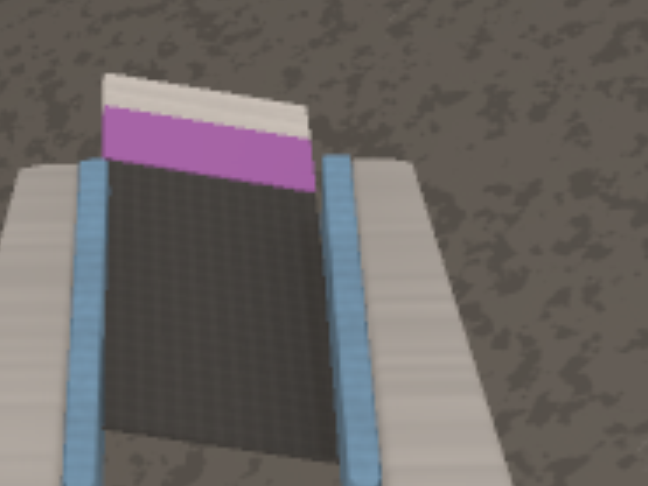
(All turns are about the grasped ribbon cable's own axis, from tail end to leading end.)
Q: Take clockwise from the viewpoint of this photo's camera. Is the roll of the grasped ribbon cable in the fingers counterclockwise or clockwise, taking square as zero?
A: clockwise

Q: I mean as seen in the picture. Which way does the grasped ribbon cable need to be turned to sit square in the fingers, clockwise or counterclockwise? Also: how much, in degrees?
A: counterclockwise, 15°

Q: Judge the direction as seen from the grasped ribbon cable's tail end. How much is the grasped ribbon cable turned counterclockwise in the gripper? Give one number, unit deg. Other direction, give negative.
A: -15

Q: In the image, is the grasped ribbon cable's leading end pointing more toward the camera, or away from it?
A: away
